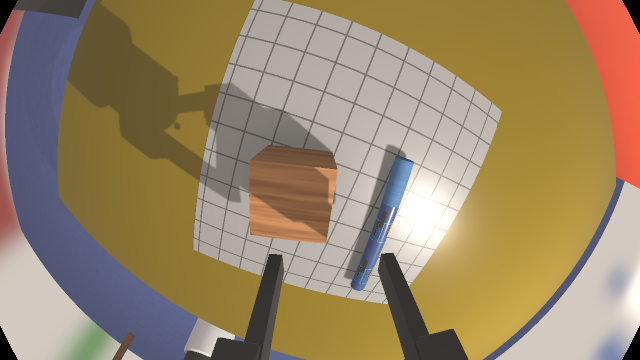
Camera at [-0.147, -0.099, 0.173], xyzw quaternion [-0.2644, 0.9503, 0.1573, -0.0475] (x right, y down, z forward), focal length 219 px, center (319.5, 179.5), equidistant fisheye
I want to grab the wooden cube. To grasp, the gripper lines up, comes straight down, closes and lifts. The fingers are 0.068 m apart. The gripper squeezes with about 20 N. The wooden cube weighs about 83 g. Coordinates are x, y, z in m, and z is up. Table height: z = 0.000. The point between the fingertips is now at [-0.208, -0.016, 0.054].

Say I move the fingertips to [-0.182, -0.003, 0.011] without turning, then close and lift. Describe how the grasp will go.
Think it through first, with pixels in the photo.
Open fingertips: [257, 228] and [334, 229]
Their height above the table: 0.011 m
Way in: clear.
Between the pads: nothing. They close 0.006 m to the side of it.
Answer: The fingers miss it, and close on air.
